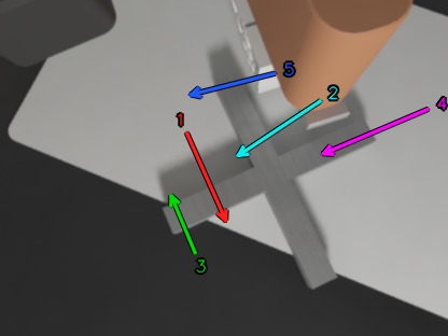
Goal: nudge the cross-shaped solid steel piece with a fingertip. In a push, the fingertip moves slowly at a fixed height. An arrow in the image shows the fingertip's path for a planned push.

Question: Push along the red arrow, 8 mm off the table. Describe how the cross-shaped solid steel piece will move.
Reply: It slides, and turns counterclockwise by about 20° (seen from above).
